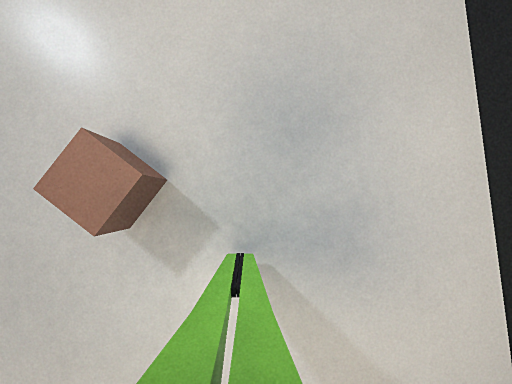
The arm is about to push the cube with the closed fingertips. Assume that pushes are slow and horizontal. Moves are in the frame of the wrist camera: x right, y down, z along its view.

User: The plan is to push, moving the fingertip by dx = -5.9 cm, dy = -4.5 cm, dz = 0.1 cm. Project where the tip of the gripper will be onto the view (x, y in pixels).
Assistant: (143, 182)

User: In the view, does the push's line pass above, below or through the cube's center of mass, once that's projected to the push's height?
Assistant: Above it

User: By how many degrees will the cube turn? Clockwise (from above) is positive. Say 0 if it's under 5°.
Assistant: -7
